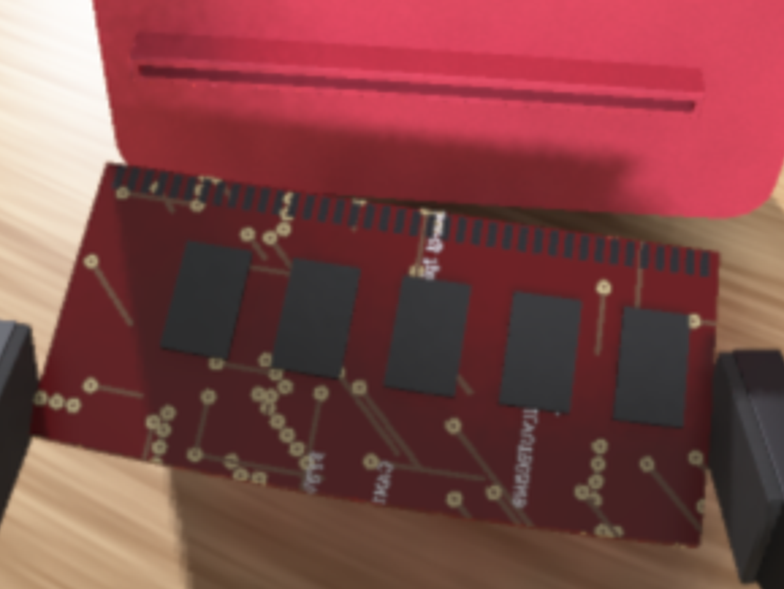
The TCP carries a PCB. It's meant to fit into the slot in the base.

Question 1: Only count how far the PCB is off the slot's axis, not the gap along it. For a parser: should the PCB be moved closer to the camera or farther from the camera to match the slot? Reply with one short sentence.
It should be moved farther from the camera.
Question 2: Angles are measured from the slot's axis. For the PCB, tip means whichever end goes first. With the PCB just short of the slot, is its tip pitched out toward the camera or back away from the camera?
Out toward the camera
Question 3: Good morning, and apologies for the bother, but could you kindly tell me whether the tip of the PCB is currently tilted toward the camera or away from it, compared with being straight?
Toward
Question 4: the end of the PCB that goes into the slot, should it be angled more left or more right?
left
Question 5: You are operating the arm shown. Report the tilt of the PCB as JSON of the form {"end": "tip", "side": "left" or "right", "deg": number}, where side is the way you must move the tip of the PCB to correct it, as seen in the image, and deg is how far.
{"end": "tip", "side": "left", "deg": 5}
